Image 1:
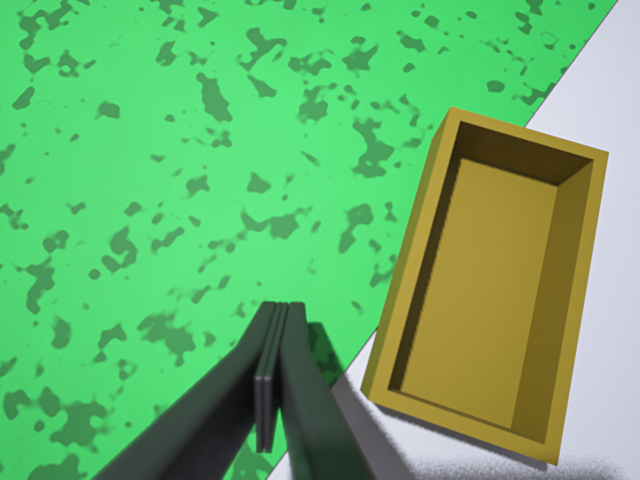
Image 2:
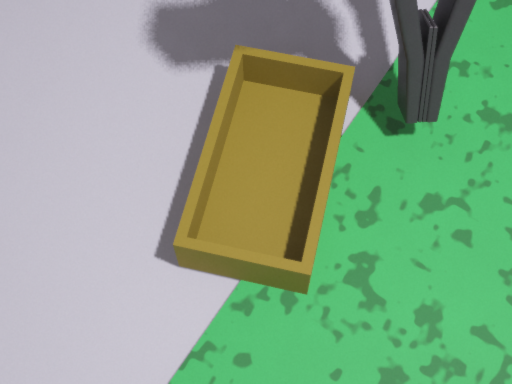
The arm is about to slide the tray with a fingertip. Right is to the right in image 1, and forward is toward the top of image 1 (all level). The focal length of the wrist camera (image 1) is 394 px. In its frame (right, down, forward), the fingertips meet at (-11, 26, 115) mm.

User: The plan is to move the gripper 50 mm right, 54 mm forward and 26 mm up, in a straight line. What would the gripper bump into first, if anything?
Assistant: Nothing
